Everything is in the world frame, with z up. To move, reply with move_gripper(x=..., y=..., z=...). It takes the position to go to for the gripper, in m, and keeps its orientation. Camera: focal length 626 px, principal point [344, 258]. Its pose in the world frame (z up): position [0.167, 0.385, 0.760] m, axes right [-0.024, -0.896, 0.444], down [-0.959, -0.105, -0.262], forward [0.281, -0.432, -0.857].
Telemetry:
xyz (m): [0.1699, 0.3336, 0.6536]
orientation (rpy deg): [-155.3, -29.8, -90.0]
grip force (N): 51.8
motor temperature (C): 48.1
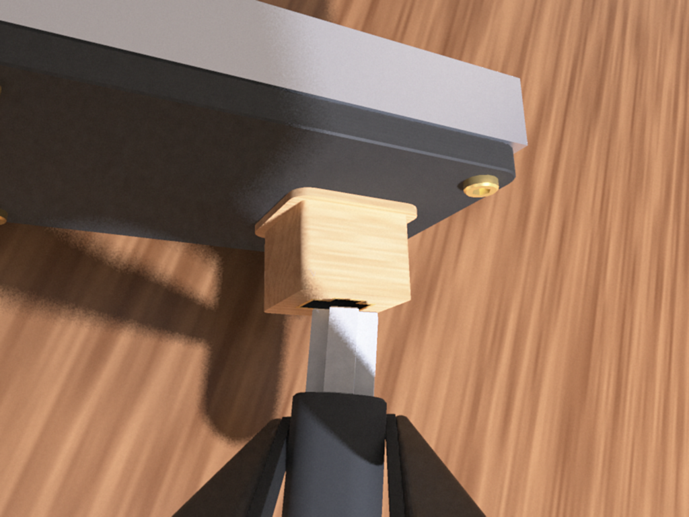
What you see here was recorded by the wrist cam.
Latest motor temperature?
48.1 C
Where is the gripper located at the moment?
[0.1699, 0.3336, 0.6536]
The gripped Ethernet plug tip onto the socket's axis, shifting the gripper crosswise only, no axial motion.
move_gripper(x=0.1699, y=0.3342, z=0.6504)
